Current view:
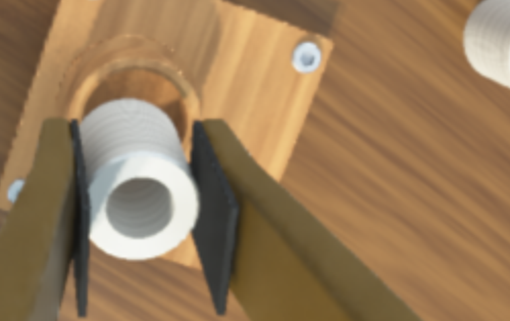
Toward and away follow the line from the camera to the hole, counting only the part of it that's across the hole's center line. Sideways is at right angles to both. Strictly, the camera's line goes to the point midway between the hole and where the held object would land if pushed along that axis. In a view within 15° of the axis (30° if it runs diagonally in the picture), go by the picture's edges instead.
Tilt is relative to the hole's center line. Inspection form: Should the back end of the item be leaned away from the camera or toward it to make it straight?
The back end should be leaned 8° toward the camera.
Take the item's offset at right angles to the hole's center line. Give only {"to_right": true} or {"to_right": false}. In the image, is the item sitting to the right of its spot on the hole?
{"to_right": false}
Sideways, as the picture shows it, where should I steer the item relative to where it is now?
Further right
